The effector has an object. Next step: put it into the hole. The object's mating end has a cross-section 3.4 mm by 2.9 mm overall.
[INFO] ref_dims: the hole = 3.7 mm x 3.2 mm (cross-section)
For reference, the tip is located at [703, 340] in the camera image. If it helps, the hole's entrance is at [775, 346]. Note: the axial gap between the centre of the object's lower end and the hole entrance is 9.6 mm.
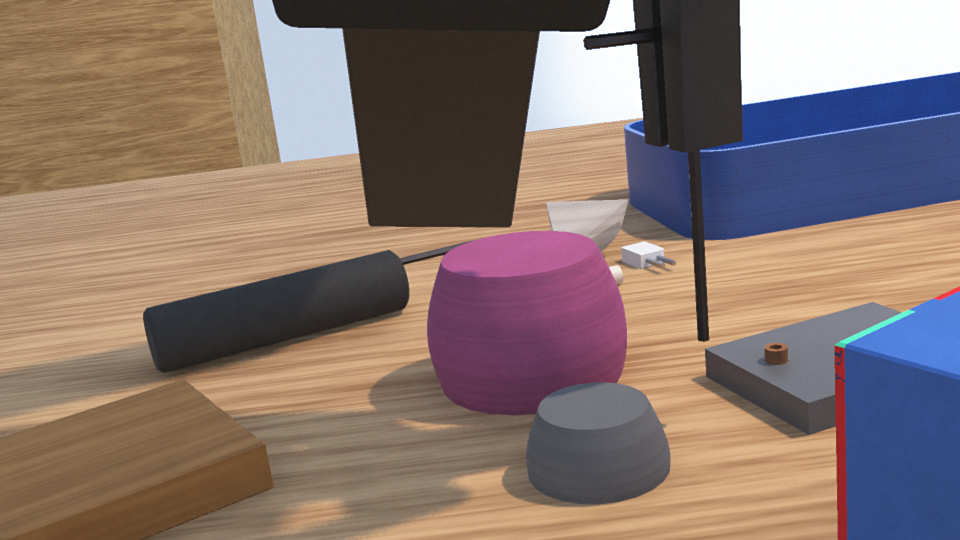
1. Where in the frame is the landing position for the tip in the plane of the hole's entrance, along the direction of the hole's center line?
[705, 373]

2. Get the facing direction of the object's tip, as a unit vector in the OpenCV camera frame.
[0.10, 0.97, 0.24]

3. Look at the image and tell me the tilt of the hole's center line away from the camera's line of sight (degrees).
68°

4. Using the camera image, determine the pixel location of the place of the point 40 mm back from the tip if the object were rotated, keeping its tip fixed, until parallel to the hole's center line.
[695, 192]

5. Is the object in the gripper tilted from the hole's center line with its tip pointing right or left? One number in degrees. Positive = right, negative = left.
0

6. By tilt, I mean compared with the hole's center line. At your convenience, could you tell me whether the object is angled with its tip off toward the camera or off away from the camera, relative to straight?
Toward

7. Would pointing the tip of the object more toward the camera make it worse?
Yes

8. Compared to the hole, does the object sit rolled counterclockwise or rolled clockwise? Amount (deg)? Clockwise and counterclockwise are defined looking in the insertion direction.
Hard to tell from this view: probably between 29° clockwise and 7° counterclockwise. I'd look again from closer, or from another side.

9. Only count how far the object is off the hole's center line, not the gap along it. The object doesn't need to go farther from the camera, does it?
Yes, it does.

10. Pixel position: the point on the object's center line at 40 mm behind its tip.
[695, 190]

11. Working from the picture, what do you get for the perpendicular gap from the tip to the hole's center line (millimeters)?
25.8 mm
